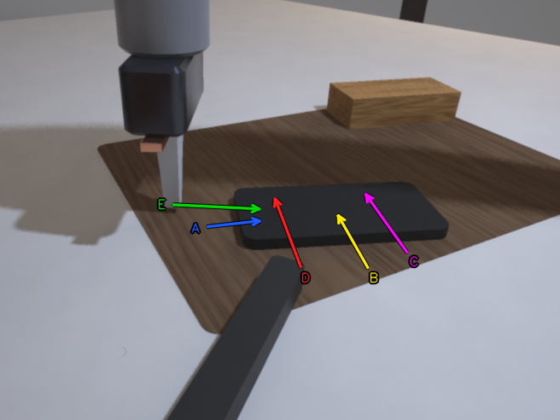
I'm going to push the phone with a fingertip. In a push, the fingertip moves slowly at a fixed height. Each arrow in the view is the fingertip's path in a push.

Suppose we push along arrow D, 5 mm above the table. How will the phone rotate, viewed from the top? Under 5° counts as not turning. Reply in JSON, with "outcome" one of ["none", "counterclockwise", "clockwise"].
{"outcome": "clockwise"}

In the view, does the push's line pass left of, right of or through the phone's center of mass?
Left of it

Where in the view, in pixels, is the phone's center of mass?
(336, 212)

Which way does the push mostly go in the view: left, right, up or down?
up

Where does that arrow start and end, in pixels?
From (300, 266) to (275, 199)
